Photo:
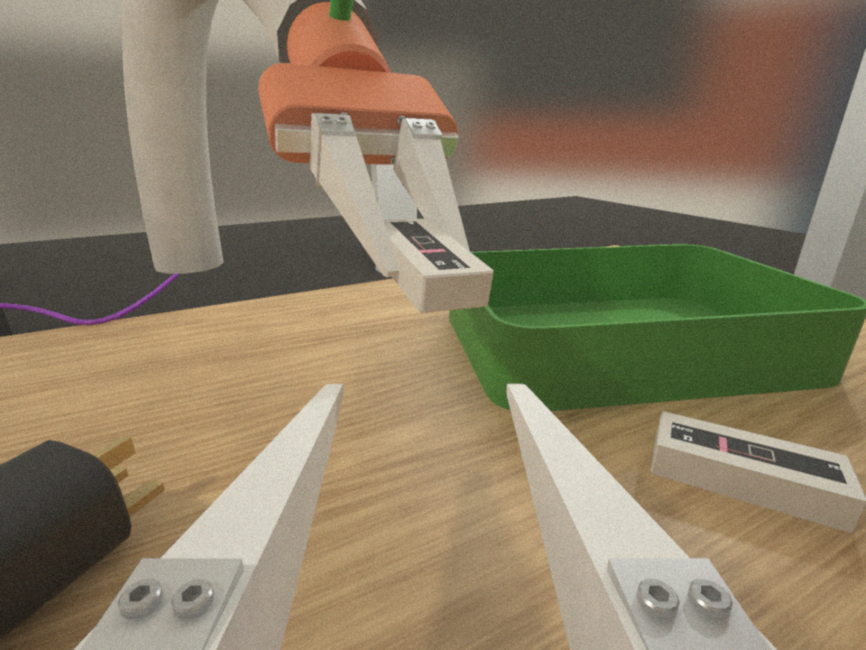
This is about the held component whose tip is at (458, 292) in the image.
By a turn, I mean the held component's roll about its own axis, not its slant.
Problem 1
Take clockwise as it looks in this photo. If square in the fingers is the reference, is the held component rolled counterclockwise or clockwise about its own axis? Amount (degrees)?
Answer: 0°

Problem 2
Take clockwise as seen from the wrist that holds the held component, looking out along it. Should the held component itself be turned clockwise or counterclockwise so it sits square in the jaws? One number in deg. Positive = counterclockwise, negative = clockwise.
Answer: 0

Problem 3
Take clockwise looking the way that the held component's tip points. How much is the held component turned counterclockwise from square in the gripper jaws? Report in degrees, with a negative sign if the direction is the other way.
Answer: 0
